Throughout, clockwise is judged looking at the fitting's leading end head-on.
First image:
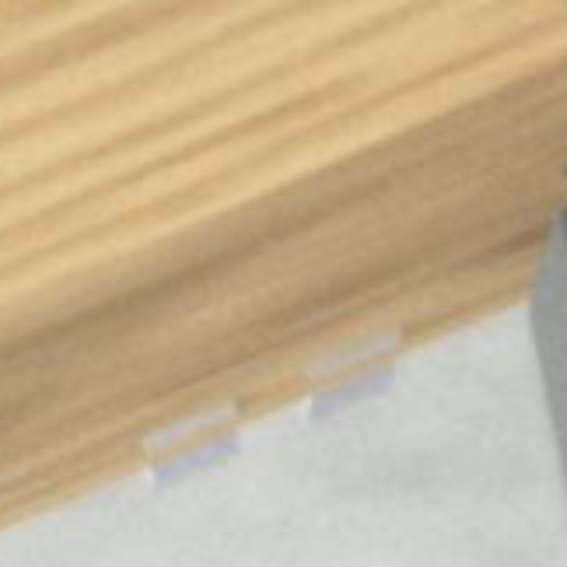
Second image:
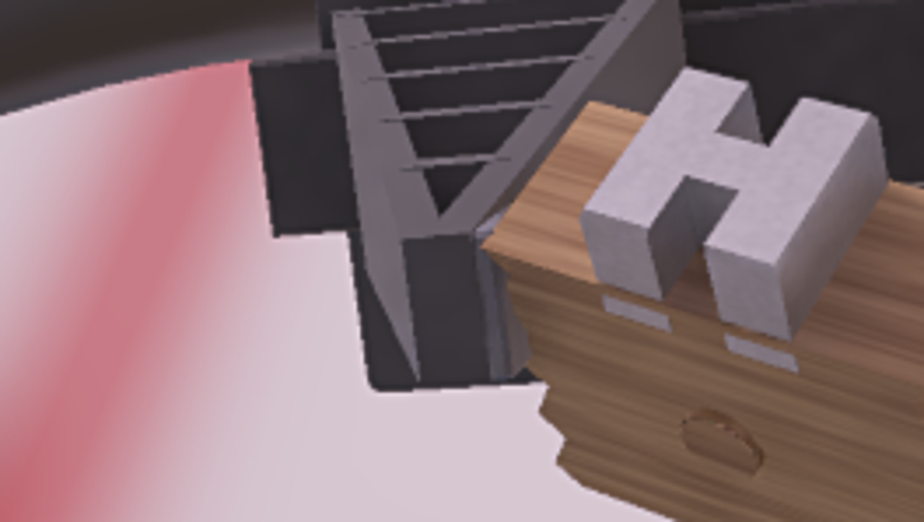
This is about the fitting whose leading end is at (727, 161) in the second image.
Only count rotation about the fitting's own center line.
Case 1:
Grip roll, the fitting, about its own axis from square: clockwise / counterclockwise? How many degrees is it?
Clockwise, 24.1 deg

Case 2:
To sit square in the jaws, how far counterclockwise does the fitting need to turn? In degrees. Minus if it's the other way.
24.1
